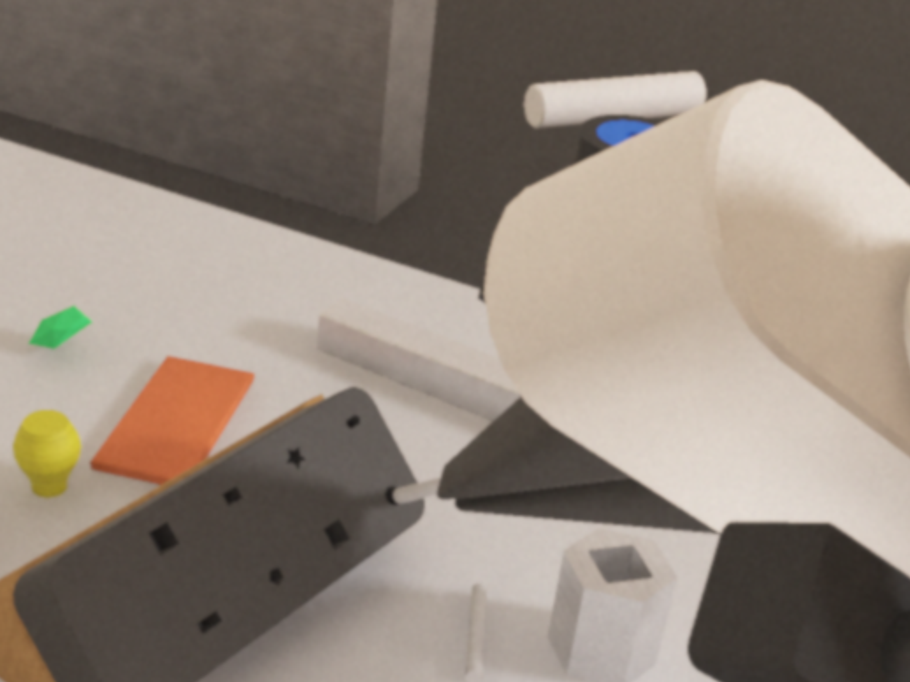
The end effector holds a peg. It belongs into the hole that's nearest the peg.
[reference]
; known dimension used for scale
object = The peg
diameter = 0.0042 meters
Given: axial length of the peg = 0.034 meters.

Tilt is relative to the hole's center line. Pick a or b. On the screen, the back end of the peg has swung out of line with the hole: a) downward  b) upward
a
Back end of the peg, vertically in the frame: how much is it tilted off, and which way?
3.2°, down
